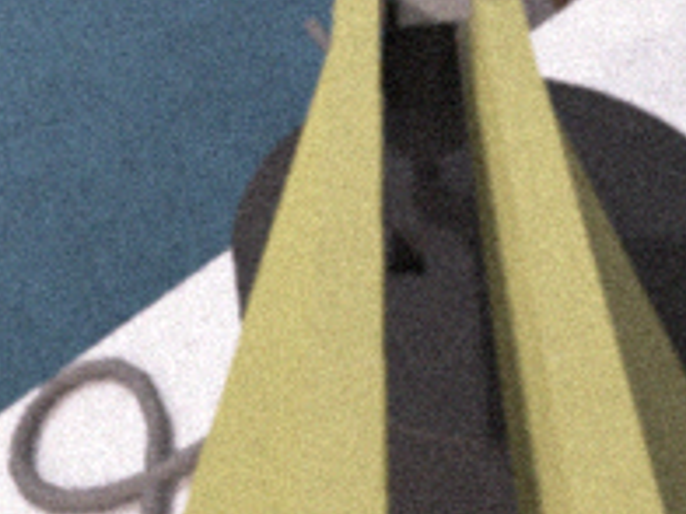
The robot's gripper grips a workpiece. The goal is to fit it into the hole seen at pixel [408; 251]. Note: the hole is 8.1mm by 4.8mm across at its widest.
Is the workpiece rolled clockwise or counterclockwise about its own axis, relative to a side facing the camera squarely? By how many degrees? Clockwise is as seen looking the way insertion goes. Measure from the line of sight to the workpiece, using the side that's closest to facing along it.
Counterclockwise, 12°
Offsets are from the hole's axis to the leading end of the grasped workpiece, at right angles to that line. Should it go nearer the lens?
Yes
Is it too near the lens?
No
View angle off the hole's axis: 47°
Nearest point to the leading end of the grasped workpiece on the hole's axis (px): (408, 243)
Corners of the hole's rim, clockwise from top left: (392, 229), (428, 230), (425, 275), (387, 273)
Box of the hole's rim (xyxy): [387, 229, 428, 275]
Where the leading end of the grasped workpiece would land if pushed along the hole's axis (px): (421, 198)
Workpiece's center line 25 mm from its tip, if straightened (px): (419, 36)
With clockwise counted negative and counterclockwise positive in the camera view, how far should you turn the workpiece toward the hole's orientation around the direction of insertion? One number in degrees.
-16°
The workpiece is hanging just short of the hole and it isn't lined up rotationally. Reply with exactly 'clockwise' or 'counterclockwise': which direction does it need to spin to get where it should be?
clockwise
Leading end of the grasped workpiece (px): (421, 190)
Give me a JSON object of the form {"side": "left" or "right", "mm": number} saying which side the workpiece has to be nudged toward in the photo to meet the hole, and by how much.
{"side": "left", "mm": 1.8}
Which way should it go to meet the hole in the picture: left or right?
Left
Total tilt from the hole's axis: 0°
